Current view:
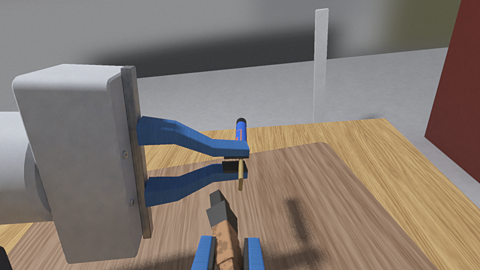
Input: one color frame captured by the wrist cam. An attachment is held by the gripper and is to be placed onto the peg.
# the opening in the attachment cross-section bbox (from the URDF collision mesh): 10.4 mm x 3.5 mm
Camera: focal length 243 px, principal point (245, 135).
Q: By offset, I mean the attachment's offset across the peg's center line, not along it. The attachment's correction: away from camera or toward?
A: Toward the camera.

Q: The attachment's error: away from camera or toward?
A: Away from the camera.

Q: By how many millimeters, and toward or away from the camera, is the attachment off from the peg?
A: 11 mm away from the camera.

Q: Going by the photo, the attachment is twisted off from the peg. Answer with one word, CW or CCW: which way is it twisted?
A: CCW

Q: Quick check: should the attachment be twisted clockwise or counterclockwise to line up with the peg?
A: clockwise

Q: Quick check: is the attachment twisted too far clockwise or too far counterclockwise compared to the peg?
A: counterclockwise

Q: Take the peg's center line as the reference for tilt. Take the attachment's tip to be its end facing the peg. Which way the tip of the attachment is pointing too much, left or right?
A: It points too much to the left.

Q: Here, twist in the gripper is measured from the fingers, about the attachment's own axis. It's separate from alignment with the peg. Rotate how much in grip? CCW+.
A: -30°

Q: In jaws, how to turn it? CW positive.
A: +30°

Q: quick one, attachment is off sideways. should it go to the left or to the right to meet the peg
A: to the right

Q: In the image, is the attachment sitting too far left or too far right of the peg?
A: Left
